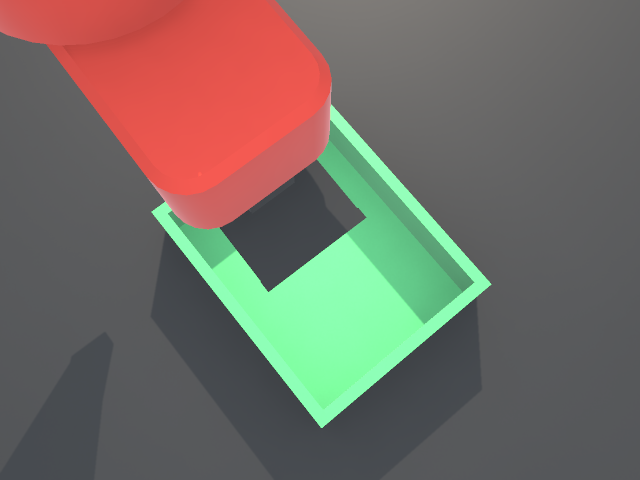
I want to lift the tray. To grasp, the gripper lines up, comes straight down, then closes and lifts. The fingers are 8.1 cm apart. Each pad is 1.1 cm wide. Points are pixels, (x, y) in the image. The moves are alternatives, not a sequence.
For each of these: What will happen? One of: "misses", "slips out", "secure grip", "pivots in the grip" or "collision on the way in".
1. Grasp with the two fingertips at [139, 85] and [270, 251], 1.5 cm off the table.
secure grip
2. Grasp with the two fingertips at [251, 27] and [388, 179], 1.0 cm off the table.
collision on the way in
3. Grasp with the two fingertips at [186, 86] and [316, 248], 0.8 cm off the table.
secure grip
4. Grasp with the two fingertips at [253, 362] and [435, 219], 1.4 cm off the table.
secure grip
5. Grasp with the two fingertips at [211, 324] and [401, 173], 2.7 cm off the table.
misses
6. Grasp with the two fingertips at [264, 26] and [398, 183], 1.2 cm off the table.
collision on the way in
